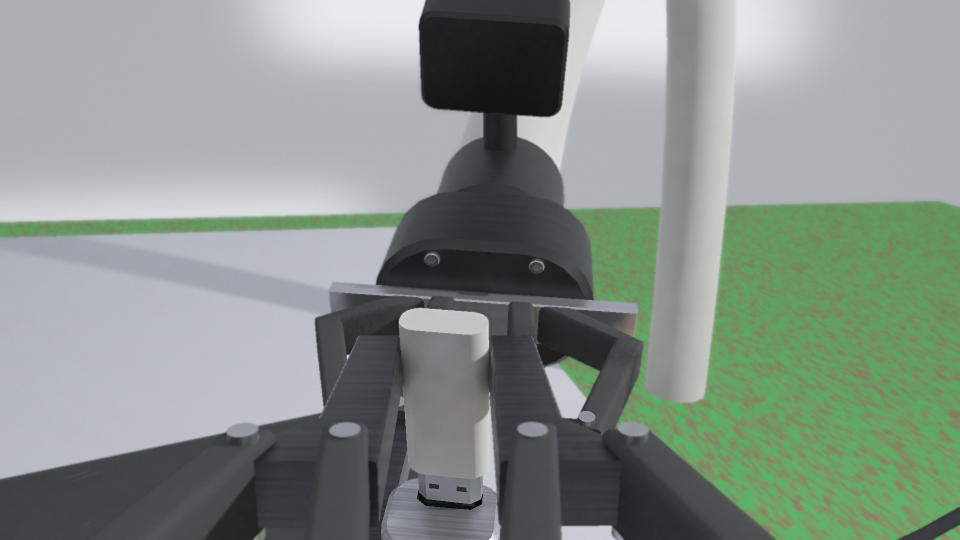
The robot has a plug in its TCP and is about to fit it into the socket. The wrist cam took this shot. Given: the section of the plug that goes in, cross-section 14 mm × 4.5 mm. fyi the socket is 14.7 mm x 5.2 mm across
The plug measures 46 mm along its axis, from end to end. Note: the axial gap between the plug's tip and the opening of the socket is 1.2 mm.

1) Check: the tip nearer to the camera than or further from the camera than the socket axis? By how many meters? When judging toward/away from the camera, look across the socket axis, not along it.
0.000 m
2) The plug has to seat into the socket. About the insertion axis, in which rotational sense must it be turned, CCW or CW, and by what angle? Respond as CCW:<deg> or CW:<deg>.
CCW:4
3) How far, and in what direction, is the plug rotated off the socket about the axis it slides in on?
4 degrees clockwise
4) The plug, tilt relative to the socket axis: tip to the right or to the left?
Right
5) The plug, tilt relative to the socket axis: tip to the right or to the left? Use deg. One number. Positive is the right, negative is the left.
+2
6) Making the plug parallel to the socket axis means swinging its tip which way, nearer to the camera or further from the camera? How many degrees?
0°
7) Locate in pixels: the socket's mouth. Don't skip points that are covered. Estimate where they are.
(449, 499)
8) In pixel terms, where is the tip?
(450, 495)
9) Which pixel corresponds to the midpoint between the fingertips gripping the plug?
(445, 360)
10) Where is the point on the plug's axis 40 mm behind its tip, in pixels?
(444, 345)
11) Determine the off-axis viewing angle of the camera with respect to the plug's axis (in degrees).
46°
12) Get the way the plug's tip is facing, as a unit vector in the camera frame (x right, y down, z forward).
[0.01, 0.88, 0.48]
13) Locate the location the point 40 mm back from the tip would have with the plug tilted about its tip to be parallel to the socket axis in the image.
(452, 345)
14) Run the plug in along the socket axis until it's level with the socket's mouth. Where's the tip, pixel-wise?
(450, 499)
